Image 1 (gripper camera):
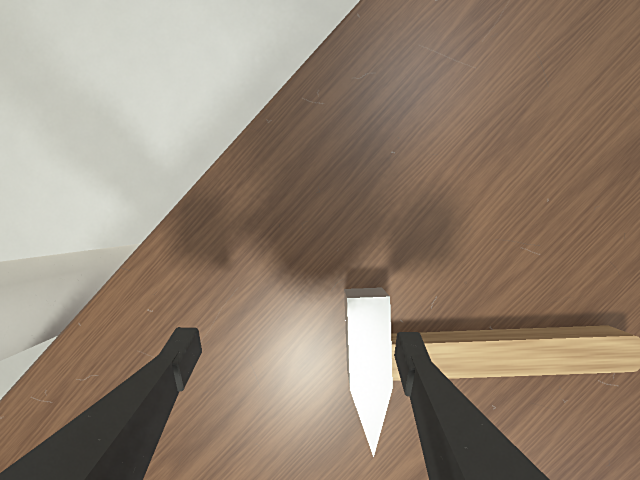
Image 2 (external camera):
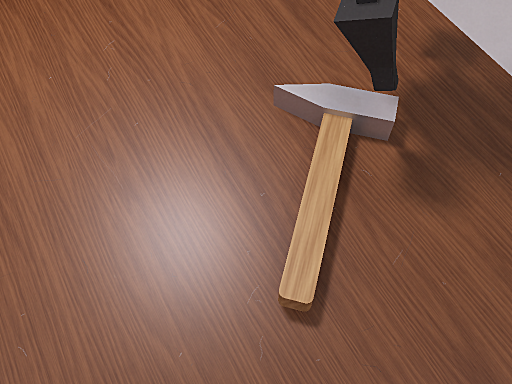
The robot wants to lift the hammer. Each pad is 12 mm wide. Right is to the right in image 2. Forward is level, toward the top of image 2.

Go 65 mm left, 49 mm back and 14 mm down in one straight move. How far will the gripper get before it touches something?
All the way
